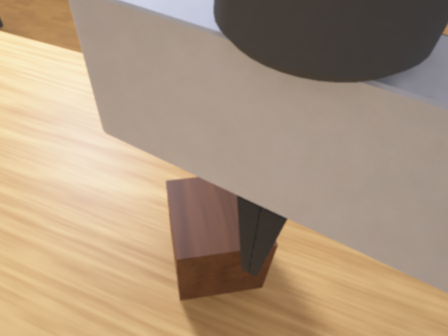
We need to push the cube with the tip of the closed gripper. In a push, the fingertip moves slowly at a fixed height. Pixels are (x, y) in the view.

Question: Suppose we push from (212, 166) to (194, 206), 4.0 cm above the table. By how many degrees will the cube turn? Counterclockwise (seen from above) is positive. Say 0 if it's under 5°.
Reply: 17
